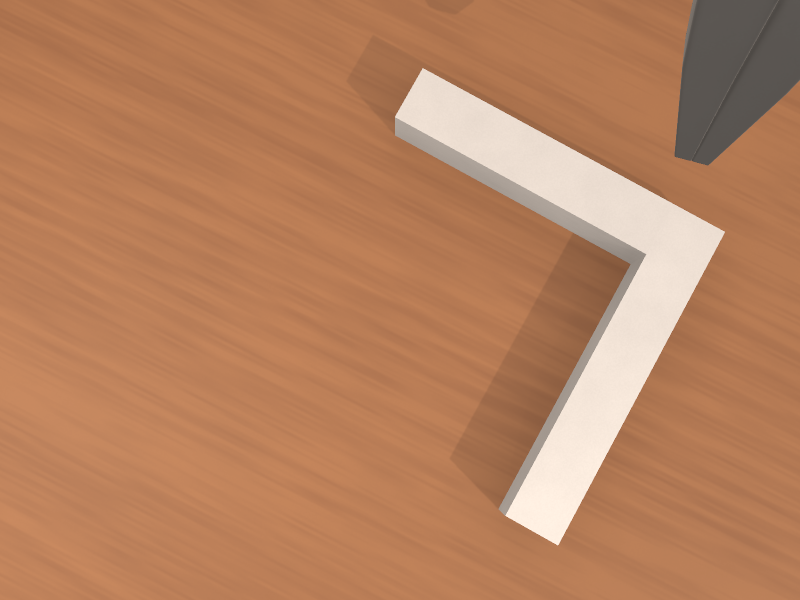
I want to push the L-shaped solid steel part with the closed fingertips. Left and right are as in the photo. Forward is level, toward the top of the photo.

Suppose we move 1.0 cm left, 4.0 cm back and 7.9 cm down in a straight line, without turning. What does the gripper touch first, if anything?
Nothing
